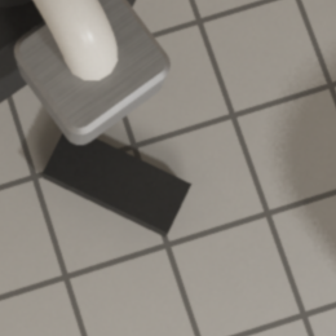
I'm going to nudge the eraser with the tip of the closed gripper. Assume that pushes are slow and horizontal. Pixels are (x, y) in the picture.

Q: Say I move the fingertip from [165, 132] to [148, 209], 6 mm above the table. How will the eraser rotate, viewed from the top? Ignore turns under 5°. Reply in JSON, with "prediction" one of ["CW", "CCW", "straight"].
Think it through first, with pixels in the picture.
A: In the picture, it goes mostly down.
The center of mass is at [116, 181].
The push's line passes right of the center of mass.
Pushing down, right of the center of mass, turns it clockwise.
Answer: {"prediction": "CW"}
